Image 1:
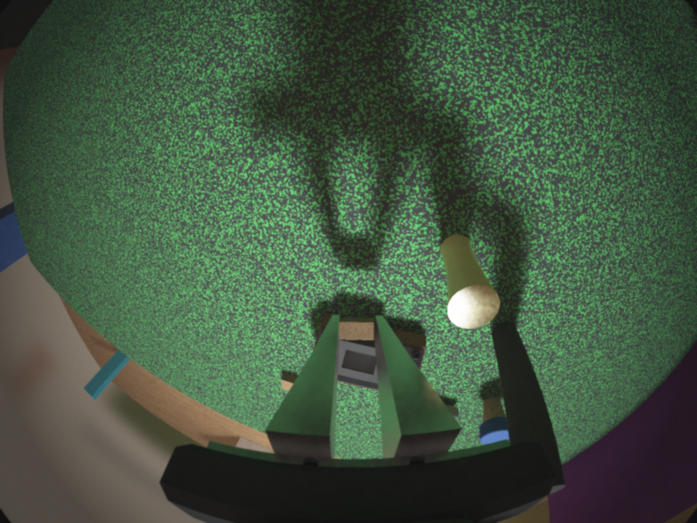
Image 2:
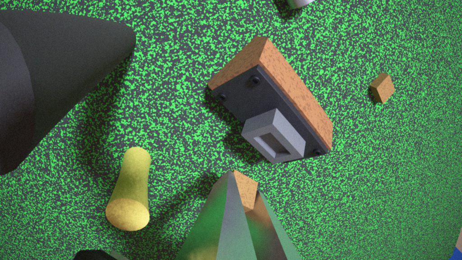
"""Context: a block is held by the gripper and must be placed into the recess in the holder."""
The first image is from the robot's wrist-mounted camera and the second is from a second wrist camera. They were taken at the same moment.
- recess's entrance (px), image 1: [359, 362]
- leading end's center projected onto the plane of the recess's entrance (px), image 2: [248, 158]
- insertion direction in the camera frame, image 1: [0.08, 0.21, 0.97]
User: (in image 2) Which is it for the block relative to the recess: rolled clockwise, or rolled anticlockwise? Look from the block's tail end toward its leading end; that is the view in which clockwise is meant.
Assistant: anticlockwise
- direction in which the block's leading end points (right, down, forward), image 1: [0.11, 0.10, 0.99]
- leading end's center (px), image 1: [358, 325]
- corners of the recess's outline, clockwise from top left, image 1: [345, 349], [378, 356], [373, 374], [341, 367]
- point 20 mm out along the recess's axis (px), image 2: [265, 173]
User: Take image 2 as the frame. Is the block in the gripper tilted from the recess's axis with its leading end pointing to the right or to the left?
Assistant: left
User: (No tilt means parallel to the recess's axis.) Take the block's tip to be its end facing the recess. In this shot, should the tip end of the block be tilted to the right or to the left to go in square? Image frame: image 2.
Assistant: It should be tilted to the right.
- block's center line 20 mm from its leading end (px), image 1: [356, 330]
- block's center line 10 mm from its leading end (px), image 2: [239, 191]
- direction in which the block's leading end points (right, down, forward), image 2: [0.21, -0.72, 0.66]
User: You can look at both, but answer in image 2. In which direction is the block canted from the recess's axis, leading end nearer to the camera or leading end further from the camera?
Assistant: further
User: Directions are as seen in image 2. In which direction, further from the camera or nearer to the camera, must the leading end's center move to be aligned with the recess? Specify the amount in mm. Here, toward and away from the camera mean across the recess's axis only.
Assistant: nearer, 23.1 mm
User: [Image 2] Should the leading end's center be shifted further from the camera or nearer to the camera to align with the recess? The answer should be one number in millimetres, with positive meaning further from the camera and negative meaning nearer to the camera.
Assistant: -23.1
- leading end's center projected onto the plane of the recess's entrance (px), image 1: [359, 325]
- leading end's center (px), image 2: [242, 178]
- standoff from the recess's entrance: 16.1 mm
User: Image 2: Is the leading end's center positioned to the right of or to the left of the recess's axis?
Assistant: left
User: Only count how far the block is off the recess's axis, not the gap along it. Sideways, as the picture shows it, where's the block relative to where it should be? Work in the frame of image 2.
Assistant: Too far left
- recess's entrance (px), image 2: [272, 146]
